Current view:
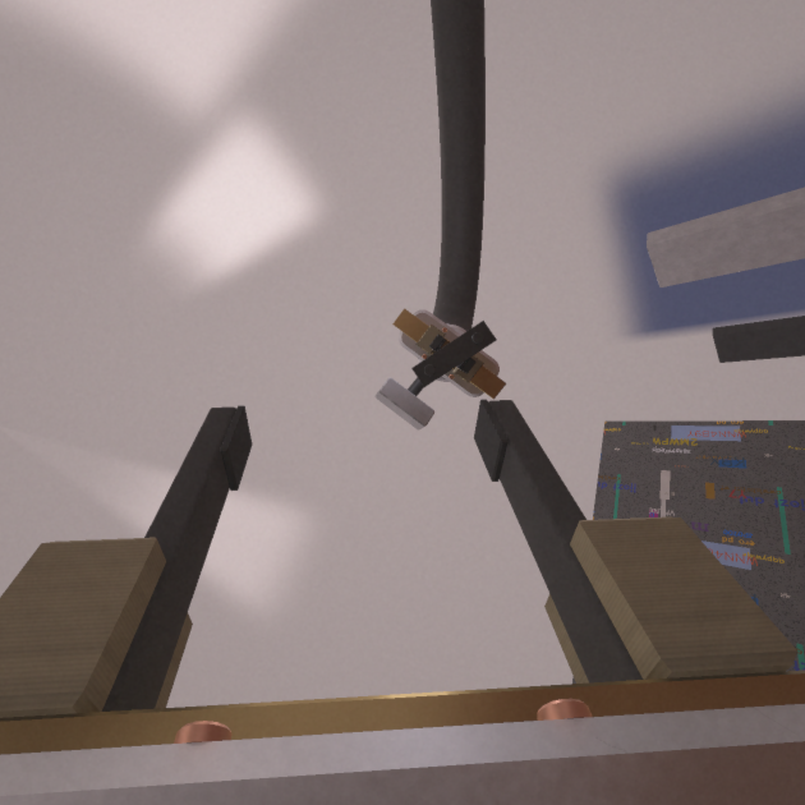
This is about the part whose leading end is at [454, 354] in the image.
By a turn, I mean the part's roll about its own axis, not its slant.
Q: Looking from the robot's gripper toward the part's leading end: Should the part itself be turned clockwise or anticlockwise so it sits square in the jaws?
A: Clockwise
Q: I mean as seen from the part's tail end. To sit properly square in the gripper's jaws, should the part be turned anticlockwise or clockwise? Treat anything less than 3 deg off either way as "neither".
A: Clockwise
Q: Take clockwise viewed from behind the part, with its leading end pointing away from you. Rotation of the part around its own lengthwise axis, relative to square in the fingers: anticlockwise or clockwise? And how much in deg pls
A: 19 deg anticlockwise
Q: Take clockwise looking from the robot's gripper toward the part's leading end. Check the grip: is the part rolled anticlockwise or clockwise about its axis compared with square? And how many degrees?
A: 19 deg anticlockwise
